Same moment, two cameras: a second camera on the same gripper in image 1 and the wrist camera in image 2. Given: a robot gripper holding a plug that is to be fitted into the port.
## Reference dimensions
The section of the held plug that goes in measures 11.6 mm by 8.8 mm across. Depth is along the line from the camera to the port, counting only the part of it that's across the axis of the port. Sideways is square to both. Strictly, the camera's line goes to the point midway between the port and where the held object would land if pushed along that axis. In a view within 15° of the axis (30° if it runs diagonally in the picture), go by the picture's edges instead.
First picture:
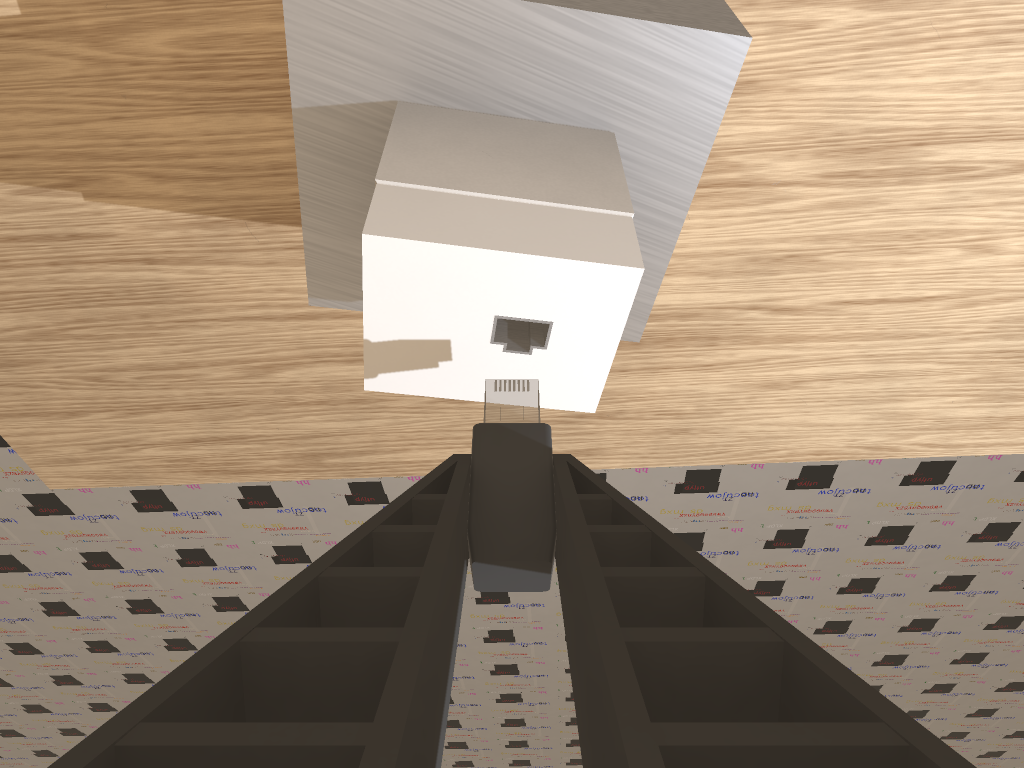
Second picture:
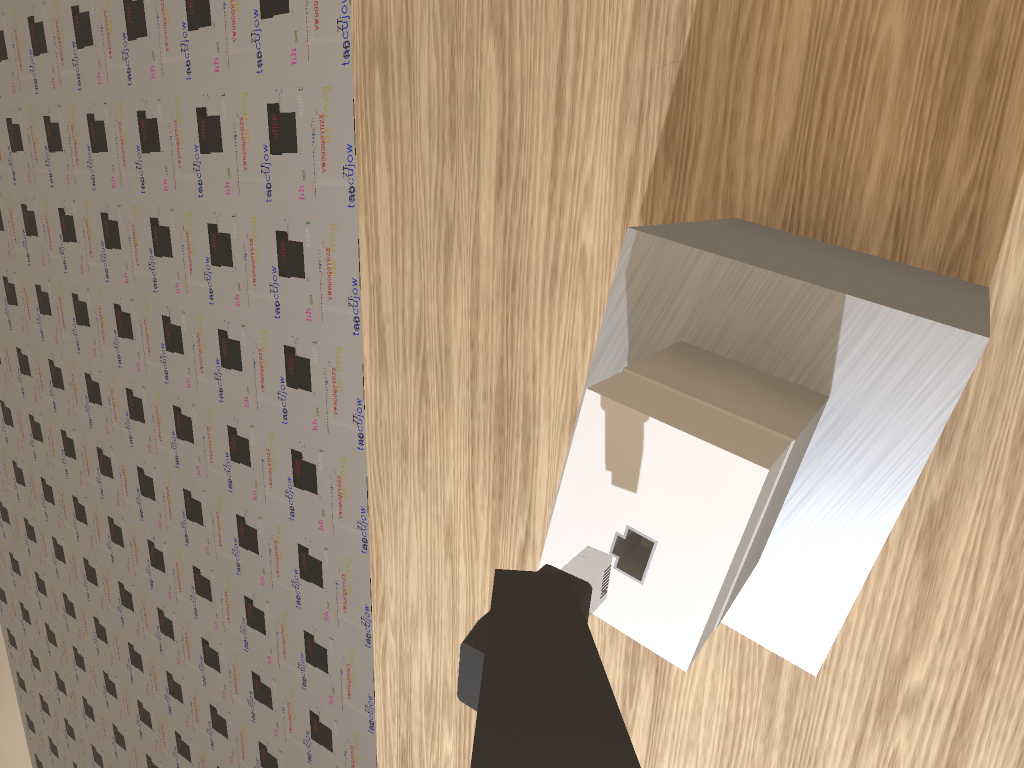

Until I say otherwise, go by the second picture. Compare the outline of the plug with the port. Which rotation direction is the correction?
Clockwise
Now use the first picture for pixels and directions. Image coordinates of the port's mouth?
(521, 332)
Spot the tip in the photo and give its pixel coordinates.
(512, 389)
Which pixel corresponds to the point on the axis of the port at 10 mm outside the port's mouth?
(521, 361)
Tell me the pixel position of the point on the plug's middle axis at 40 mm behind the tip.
(512, 548)
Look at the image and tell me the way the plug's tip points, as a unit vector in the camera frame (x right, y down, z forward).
[0.00, -0.71, 0.71]
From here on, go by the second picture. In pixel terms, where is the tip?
(597, 571)
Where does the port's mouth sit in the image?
(634, 555)
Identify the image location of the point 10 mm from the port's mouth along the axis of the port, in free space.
(617, 572)
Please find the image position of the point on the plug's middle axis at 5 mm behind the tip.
(587, 581)
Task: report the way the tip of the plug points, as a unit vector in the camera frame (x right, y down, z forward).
[0.56, -0.22, 0.79]
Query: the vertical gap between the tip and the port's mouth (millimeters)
15.9 mm
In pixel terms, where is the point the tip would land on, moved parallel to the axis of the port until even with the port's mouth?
(626, 543)
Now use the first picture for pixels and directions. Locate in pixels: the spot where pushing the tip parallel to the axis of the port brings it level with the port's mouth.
(512, 341)
